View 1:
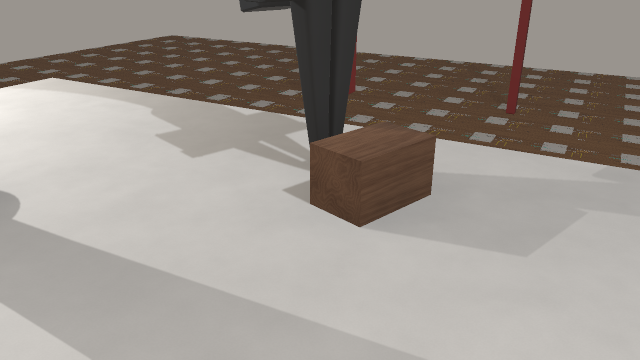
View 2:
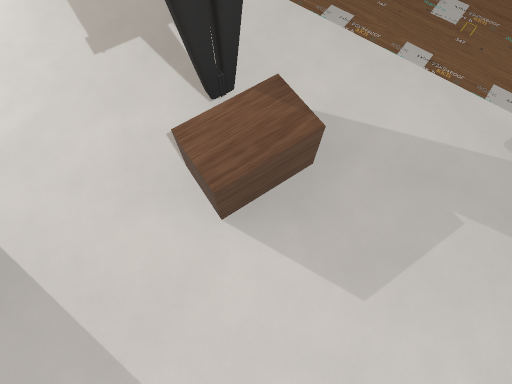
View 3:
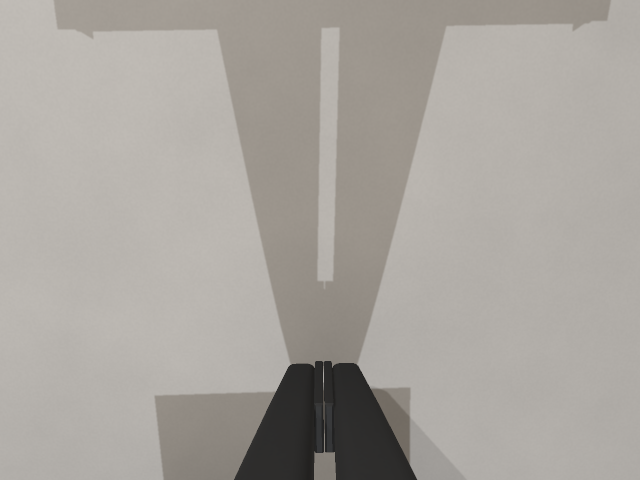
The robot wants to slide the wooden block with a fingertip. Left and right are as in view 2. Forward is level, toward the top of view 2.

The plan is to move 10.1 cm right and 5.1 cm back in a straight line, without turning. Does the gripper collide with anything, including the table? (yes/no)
yes
